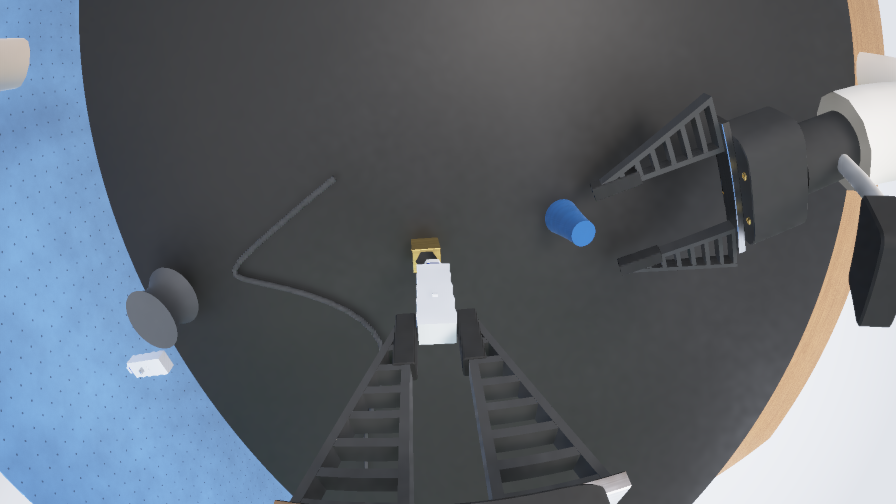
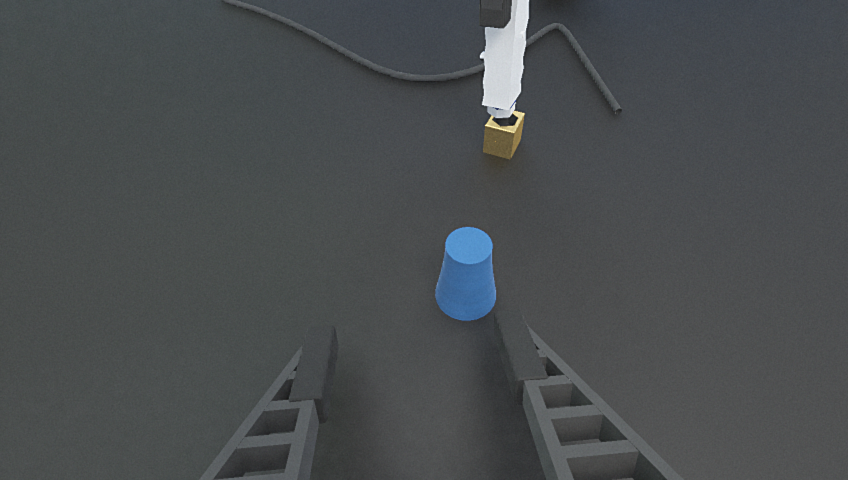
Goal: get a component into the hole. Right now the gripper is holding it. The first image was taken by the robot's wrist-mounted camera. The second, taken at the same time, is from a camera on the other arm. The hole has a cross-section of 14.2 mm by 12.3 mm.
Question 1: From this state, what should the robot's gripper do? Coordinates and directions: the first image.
Tilt the component's tail end 4° right and 3° toward the camera, pivoting on its tip. Move the component 3 mm left and 2 mm toward the camera. Then guide it straight in.
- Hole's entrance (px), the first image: [426, 260]
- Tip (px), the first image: [432, 267]
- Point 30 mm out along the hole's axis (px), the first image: [431, 284]
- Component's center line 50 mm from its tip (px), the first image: [436, 319]
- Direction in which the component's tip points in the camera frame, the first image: [-0.07, -0.46, 0.89]
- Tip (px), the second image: [500, 111]
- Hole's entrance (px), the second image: [505, 118]
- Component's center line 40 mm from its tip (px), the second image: [506, 31]
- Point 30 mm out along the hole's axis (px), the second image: [511, 65]
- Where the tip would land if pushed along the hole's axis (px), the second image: [499, 121]
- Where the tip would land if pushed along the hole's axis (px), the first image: [431, 263]

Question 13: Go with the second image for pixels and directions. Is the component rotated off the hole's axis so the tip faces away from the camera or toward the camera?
Toward

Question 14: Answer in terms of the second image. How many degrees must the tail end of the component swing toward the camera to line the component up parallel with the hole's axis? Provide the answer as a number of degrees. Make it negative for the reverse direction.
4
